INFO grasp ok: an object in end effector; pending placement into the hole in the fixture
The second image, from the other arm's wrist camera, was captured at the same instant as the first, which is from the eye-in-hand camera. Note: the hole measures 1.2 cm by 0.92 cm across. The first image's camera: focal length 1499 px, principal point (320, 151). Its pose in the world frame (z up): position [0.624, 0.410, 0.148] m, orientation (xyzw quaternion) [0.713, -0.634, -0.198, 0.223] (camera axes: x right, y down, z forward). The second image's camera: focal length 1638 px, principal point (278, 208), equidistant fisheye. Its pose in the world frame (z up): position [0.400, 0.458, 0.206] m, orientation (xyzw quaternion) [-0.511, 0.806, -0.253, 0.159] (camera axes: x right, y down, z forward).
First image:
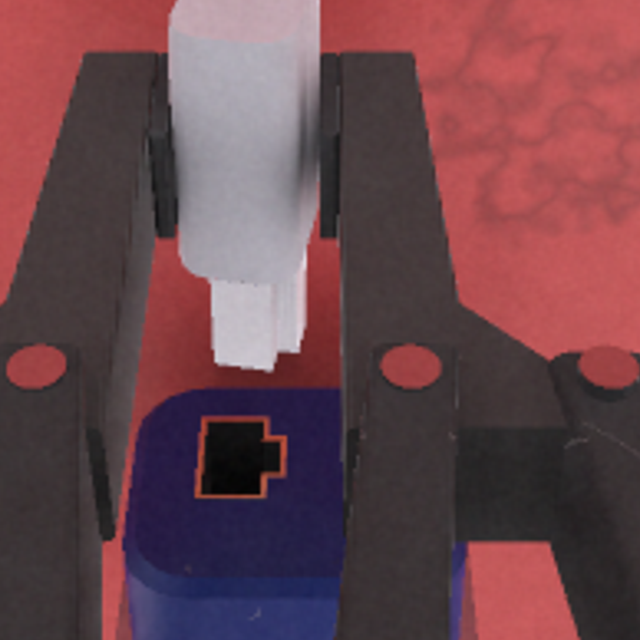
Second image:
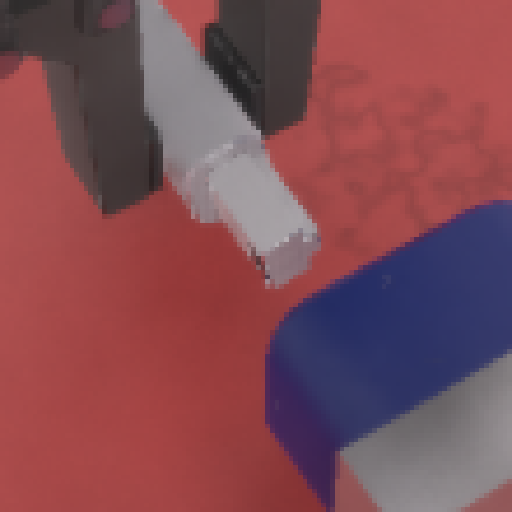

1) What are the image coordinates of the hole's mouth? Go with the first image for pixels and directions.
(232, 456)
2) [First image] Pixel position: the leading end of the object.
(254, 333)
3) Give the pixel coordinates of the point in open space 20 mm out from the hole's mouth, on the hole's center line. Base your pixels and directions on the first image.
(226, 329)
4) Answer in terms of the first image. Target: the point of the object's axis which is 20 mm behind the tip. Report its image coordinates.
(250, 195)
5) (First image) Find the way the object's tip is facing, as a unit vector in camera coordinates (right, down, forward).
[-0.01, 0.80, 0.60]
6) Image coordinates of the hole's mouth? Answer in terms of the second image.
(338, 350)
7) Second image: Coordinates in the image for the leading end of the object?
(287, 260)
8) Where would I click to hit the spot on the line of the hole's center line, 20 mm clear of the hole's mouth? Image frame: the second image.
(257, 241)
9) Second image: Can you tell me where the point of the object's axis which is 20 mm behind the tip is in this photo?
(213, 157)
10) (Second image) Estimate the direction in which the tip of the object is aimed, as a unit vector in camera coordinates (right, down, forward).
[0.52, 0.72, -0.45]
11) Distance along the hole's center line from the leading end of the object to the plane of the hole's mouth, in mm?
16.8 mm
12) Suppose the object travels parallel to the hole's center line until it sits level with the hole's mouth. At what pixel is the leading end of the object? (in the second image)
(355, 351)
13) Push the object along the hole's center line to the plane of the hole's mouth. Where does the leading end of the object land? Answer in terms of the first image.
(257, 438)
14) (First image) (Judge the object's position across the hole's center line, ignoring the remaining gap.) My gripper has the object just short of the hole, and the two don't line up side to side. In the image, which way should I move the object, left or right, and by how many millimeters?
Left, 3.1 mm
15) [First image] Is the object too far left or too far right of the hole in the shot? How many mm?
Right, 3.1 mm
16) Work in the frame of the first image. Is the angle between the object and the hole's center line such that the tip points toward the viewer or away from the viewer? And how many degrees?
2 deg away
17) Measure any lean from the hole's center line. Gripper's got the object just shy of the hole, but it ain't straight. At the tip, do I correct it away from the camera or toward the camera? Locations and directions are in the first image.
Toward
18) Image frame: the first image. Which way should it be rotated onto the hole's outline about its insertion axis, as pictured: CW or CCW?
CCW
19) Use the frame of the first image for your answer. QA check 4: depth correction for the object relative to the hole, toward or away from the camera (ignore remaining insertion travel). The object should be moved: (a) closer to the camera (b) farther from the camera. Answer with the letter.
a
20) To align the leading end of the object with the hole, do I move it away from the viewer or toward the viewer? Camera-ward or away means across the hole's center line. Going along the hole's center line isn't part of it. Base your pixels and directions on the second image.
toward
